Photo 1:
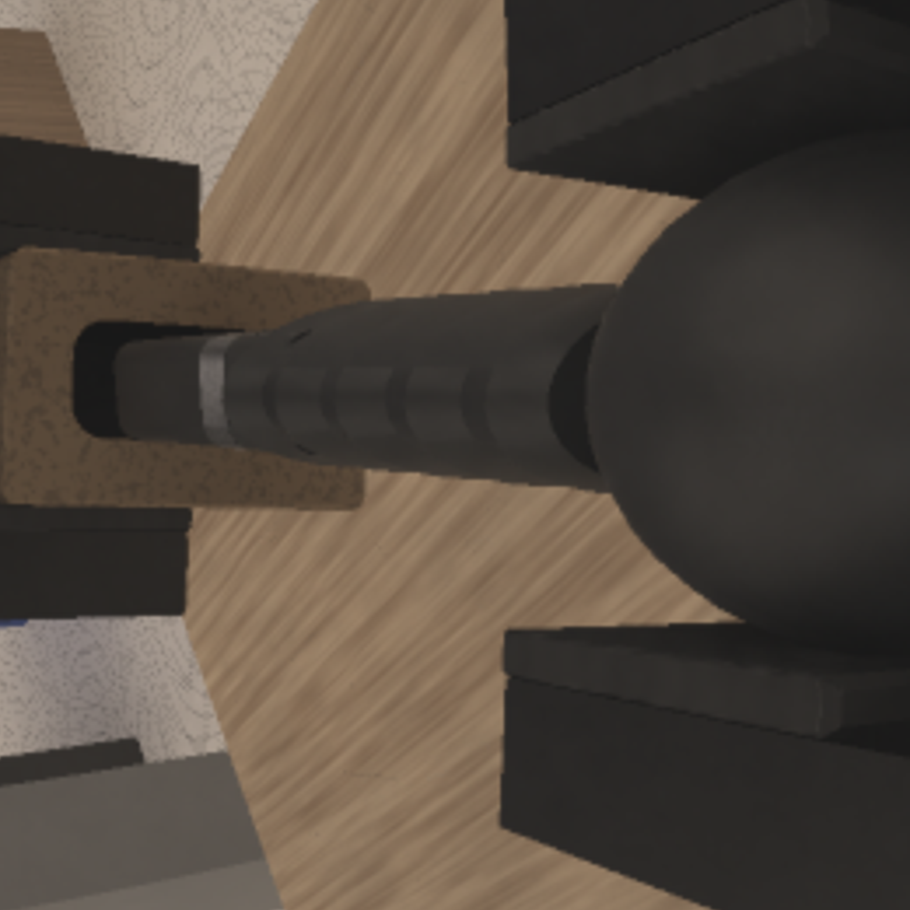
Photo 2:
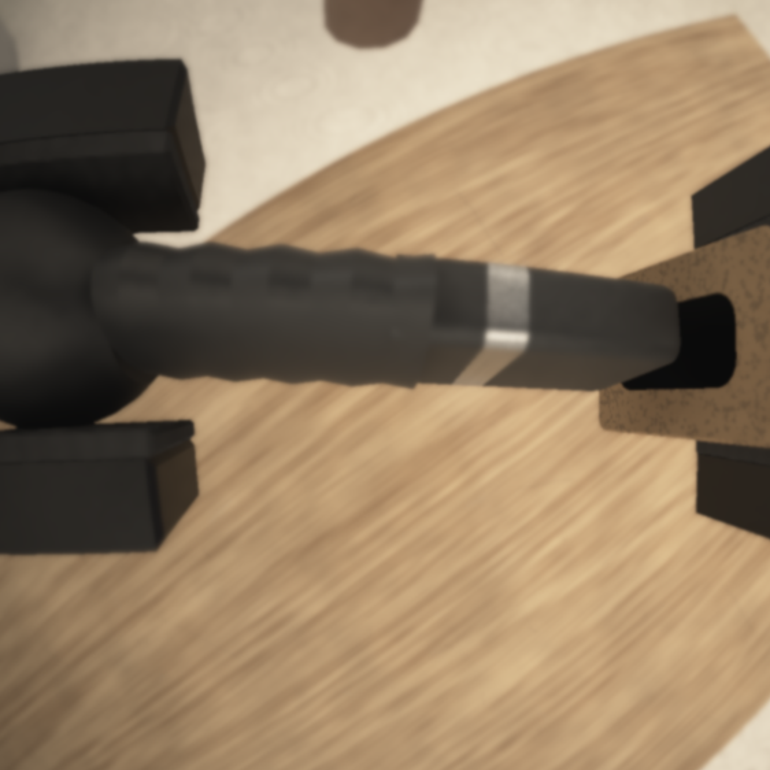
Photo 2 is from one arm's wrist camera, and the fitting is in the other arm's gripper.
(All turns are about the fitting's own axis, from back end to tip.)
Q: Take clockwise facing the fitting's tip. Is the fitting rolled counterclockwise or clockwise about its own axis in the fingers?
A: Clockwise
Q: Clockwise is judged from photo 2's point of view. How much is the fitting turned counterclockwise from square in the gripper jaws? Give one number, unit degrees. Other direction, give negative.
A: +9
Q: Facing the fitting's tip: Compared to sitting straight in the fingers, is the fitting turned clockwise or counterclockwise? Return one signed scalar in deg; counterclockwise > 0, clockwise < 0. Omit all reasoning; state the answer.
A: -9
